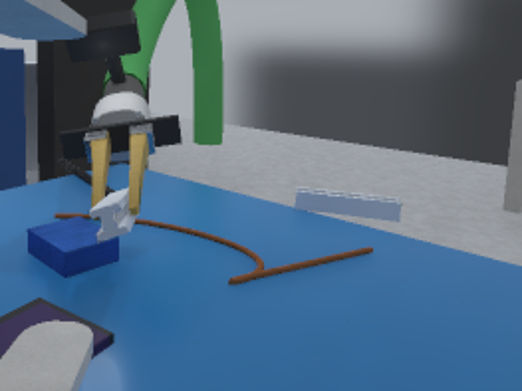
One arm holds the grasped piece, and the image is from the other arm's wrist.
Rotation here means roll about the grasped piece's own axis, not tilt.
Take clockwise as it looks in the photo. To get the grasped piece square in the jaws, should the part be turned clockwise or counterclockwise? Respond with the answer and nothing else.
Clockwise
